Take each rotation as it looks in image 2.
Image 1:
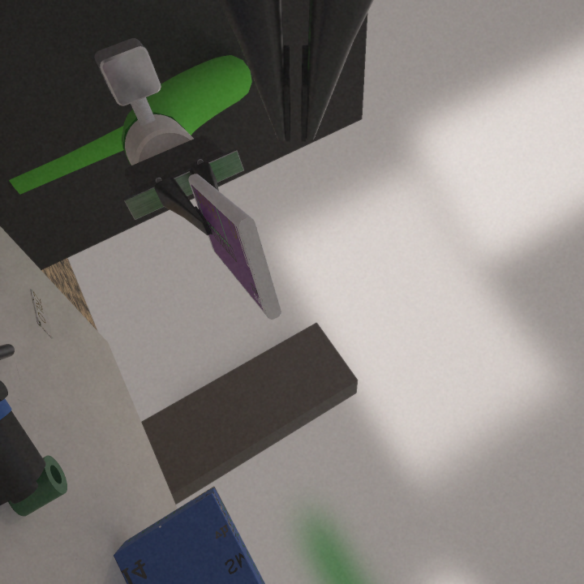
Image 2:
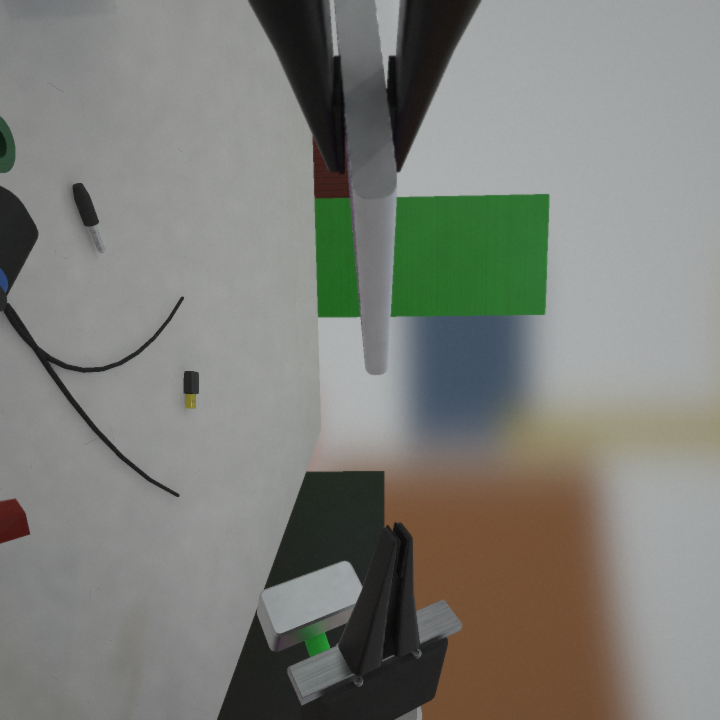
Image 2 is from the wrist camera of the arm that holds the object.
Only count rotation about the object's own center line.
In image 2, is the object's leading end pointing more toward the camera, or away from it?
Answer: Away
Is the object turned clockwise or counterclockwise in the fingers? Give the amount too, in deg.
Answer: Counterclockwise, 5.0°
